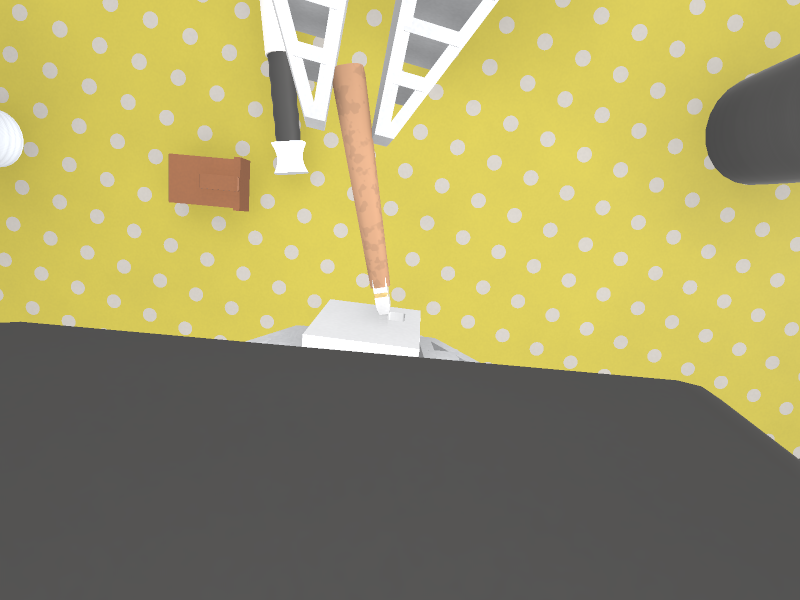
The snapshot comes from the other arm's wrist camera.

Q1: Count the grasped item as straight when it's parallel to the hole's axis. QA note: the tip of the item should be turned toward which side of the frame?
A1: Left
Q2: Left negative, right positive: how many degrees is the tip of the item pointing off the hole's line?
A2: 15°
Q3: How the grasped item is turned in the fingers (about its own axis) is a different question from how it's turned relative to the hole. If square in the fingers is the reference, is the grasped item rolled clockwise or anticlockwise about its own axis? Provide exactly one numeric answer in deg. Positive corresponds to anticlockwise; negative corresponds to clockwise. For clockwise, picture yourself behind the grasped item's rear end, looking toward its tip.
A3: -12
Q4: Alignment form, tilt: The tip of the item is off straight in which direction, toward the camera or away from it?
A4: The tip is off straight by 8° toward the camera.
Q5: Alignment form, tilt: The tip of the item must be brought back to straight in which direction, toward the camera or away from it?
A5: The tip must be brought back 8° away from the camera.
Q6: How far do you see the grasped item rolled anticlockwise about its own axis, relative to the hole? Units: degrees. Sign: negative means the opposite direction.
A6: +2
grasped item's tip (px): [384, 313]
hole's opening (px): [396, 316]
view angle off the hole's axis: 73°
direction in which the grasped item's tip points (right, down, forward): [0.14, 0.98, 0.12]
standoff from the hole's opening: 0.7 mm
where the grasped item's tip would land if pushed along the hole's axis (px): [384, 315]
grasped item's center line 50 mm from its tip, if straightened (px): [410, 82]
